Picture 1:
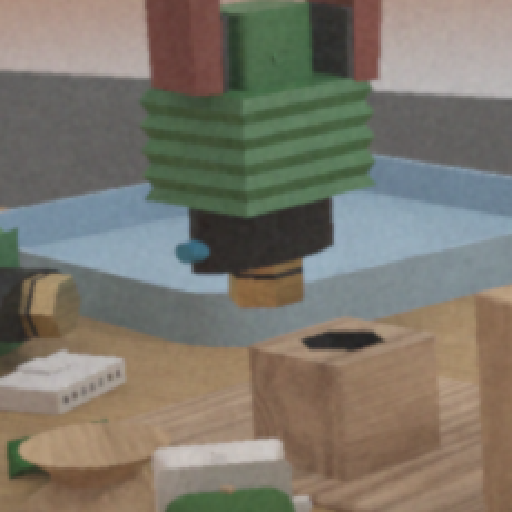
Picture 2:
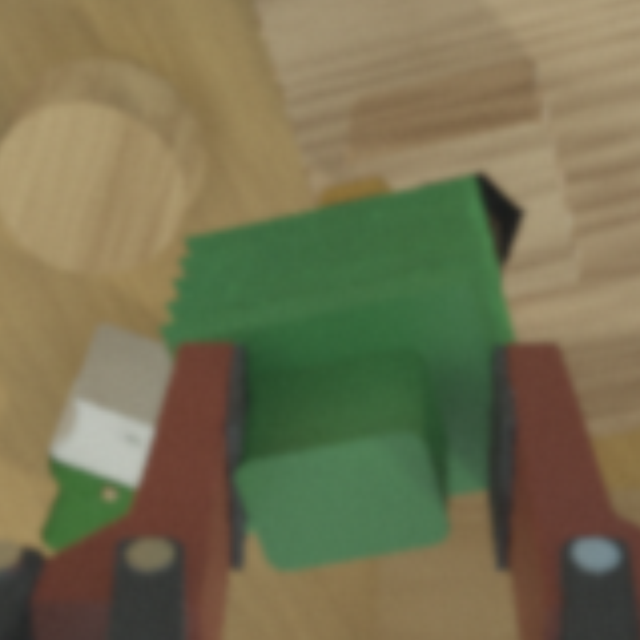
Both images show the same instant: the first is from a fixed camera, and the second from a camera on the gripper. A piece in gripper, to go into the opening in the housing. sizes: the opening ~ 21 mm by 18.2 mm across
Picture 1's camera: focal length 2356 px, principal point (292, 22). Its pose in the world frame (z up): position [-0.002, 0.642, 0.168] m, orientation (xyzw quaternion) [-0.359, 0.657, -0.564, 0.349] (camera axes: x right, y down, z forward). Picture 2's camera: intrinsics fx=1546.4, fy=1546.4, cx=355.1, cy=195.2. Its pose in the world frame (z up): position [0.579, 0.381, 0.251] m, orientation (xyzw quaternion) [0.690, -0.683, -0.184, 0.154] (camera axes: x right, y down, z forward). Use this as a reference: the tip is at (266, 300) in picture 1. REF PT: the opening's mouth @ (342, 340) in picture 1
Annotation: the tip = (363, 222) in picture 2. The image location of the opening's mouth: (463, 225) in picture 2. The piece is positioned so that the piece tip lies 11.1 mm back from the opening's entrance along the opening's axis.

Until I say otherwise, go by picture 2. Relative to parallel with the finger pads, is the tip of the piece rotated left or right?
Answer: Right

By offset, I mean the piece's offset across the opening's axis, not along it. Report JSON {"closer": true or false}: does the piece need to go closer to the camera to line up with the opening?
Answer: {"closer": false}

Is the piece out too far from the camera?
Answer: No

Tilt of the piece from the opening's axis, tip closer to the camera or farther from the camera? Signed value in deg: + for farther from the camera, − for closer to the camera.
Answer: -0.3

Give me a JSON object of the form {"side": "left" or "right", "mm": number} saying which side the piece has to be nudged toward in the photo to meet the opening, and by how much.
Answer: {"side": "right", "mm": 15.9}
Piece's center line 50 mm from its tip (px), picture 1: (255, 85)
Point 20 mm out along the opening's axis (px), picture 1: (337, 255)
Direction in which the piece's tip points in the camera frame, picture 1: [0.05, 0.99, 0.12]
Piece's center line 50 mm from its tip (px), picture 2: (350, 412)
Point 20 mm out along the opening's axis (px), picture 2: (466, 288)
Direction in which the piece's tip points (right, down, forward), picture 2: [0.04, -0.47, 0.88]
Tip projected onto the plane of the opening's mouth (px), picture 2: (366, 190)
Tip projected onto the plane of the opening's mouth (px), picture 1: (269, 347)

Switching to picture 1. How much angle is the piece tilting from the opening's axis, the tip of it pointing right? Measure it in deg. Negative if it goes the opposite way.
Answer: -0.3
